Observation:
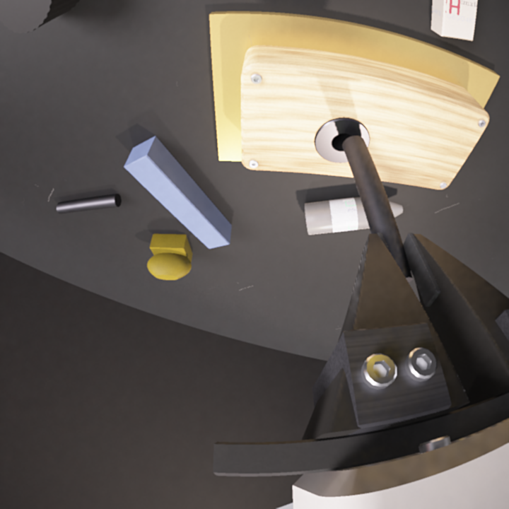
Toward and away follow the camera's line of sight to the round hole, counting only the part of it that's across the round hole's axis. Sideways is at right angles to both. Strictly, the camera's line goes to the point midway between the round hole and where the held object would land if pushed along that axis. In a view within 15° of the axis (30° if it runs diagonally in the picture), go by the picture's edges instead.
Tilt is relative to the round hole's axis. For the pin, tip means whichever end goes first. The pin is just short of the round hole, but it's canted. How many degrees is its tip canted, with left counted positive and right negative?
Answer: +3.2°
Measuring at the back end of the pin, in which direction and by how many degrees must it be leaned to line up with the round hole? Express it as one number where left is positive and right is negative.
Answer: +3.2°
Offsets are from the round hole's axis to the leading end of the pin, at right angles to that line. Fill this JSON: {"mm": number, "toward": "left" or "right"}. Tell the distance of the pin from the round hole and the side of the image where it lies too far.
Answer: {"mm": 4, "toward": "right"}
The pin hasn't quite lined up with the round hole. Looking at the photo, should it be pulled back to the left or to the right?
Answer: It should be pulled back to the left.
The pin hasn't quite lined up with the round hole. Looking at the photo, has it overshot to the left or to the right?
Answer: It has overshot to the right.
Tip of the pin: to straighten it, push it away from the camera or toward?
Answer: Away
